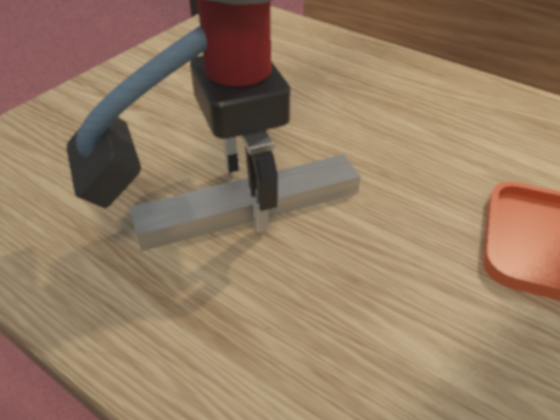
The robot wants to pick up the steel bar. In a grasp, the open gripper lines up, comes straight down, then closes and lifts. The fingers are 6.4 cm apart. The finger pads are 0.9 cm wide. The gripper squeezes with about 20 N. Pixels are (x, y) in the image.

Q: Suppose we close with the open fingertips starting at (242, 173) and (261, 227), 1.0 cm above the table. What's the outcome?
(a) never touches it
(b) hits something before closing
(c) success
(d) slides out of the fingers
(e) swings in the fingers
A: c
